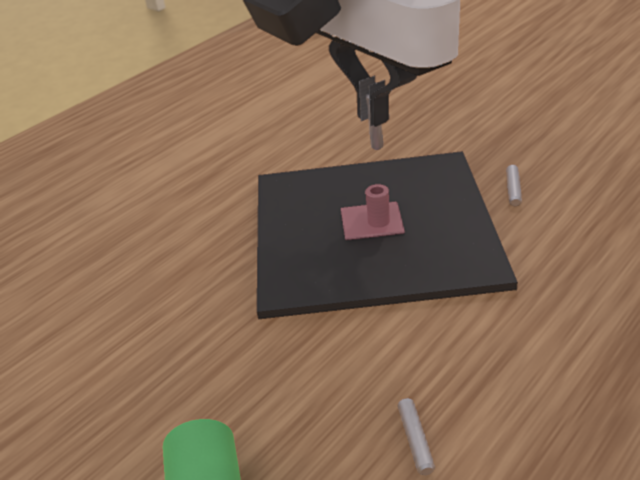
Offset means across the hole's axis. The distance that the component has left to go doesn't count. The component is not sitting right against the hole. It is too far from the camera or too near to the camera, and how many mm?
Too far from the camera, by 36.9 mm.
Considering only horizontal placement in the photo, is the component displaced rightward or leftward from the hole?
It's displaced rightward.
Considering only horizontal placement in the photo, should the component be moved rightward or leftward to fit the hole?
It should be moved leftward.
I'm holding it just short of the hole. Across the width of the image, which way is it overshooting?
To the right.
